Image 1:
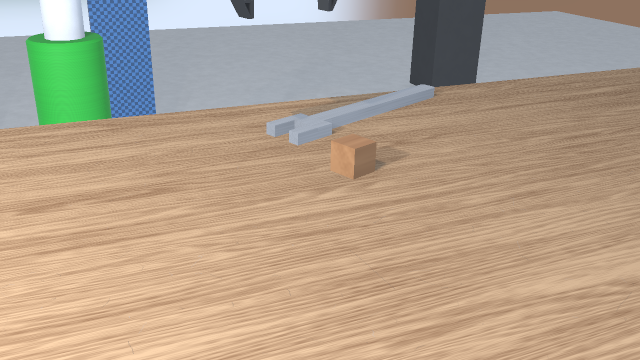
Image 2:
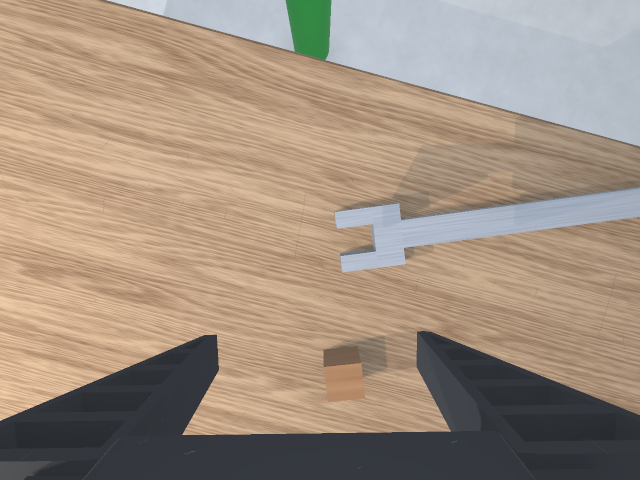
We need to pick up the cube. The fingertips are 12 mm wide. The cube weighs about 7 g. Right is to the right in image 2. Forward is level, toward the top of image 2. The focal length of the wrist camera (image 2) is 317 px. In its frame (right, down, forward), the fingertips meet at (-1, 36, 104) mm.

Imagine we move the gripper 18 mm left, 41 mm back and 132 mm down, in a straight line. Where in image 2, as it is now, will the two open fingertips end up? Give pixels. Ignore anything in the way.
(252, 321) and (338, 320)

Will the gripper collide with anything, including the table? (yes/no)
yes
